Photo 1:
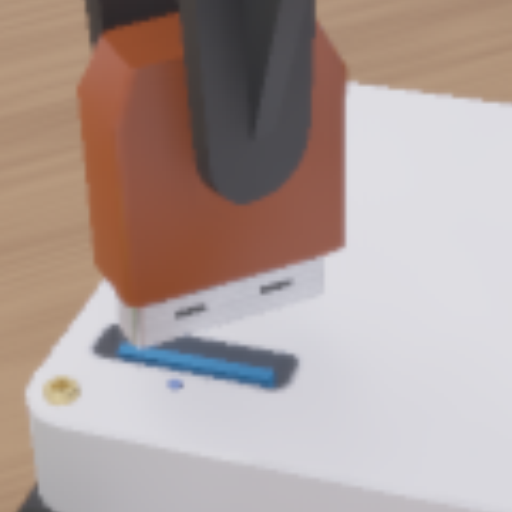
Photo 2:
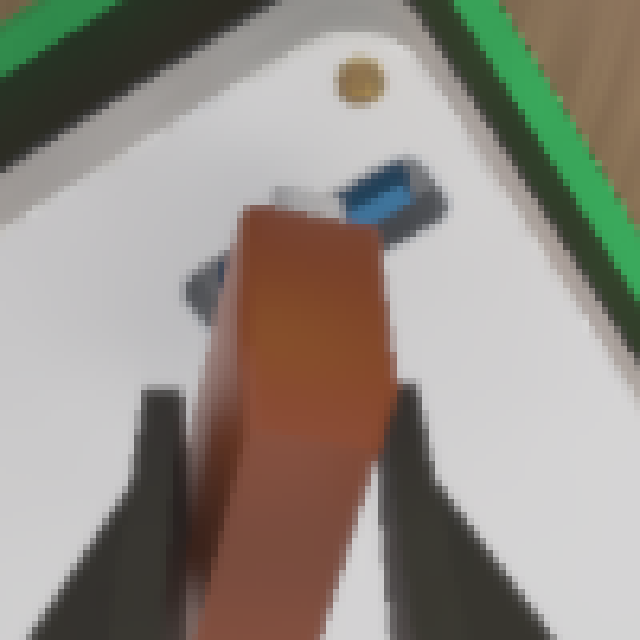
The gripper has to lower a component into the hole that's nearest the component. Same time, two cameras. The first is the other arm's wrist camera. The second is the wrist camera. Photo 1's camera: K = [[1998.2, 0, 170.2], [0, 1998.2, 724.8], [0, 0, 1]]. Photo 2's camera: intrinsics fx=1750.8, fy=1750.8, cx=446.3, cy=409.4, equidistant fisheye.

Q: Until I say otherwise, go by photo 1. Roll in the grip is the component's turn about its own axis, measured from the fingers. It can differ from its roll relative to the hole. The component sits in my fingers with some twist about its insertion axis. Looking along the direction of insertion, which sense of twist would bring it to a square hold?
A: Counterclockwise
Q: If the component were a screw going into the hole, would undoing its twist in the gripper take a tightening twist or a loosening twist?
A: It would take a loosening twist of 13 degrees.
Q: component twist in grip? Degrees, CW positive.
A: +13°
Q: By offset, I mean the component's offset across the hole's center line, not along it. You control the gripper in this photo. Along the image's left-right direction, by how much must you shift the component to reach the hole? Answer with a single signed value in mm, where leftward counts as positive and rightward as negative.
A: +3.9 mm
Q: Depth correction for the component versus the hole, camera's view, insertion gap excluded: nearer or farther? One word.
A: farther
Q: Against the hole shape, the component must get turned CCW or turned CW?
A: CW
